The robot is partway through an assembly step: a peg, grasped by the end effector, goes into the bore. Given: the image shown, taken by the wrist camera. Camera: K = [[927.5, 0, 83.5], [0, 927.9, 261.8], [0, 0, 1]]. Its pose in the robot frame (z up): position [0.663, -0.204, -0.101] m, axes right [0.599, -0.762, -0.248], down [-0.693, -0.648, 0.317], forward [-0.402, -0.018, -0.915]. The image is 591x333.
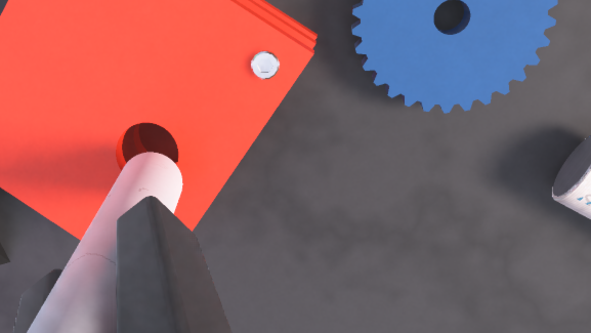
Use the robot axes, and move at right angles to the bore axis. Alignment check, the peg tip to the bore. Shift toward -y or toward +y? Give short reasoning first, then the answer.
Move to the right ≈ -2.4 mm, along [0.62, -0.79, 0.00]
Move toward the bottom of the picture ≈ -2.7 mm, along [-0.79, -0.62, 0.00]
y: -2.4 × -0.79 + -2.7 × -0.62 = 3.6 mm
Answer: +y
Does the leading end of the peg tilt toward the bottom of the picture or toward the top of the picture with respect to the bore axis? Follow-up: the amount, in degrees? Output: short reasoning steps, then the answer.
Leading end at [151, 181]
50 mm back along its center line: [94, 305]
If it were straight, that would be at [74, 282]
The difference has a component of 20.8 px toward the bottom of the picture
At about 7.97 px/mm, that's 20.8 / 7.97 = 2.6 mm
Its back end leans asin(2.6 / 50) = 3° that way, so its leading end points toward the top of the picture
Answer: up, 3 degrees
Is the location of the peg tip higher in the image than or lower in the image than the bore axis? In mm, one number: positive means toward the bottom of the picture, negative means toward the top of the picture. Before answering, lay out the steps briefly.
Leading end at [151, 181], bore at [146, 154]
Gap along the axis ≈ 8.1 mm
Pushed straight in, it lands at [160, 170]
Its miss has a component of 15.2 px toward the bottom of the picture
Scale that way ≈ 5.63 px/mm
Offset = 15.2 / 5.63 = 2.7 mm
Answer: 2.7
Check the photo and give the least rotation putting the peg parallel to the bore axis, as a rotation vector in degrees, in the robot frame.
[-4, 1, 0]
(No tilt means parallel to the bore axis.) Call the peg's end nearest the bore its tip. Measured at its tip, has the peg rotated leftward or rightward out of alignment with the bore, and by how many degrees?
Leftward, 3°
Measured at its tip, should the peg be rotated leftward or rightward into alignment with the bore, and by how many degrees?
Rightward, 3°
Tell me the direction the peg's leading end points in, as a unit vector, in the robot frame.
[0.01, 0.07, -1.00]
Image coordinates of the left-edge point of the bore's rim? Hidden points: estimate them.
[115, 152]
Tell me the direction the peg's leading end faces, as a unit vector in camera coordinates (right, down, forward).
[0.20, -0.37, 0.91]
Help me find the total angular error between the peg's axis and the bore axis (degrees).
4 degrees
